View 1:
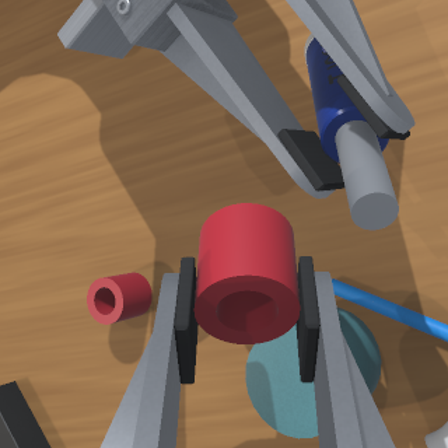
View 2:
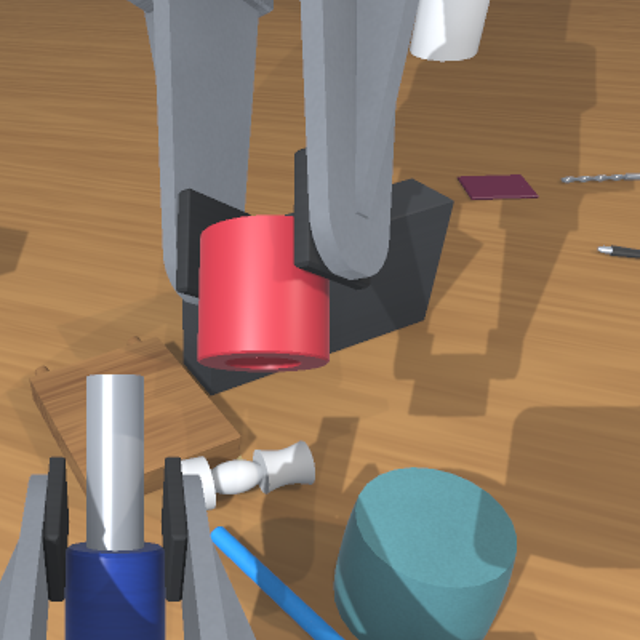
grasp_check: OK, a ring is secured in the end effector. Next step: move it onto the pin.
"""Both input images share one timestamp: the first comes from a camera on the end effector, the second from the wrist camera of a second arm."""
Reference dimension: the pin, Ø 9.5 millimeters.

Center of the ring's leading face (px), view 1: (247, 237)
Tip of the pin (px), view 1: (374, 211)
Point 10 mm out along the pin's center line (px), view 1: (383, 245)
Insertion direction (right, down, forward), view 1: [-0.03, -0.59, 0.81]
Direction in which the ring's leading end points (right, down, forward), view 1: [-0.03, -0.63, 0.77]
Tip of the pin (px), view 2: (115, 376)
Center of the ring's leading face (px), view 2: (262, 363)
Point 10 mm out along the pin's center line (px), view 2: (115, 317)
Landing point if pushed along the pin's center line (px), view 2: (262, 367)
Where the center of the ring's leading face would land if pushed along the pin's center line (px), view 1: (247, 235)
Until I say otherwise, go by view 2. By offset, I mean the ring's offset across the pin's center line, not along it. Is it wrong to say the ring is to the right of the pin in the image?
No
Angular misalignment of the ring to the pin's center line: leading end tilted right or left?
Left
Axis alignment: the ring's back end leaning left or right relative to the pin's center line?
Right
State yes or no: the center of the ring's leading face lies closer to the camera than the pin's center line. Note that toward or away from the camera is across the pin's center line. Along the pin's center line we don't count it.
Yes
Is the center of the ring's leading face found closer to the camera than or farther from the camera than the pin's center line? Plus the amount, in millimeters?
12.6 mm closer
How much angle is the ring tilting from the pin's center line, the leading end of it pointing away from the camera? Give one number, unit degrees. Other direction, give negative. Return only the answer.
-2
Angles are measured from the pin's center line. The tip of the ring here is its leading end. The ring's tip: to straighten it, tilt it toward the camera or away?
Away, by 2°.
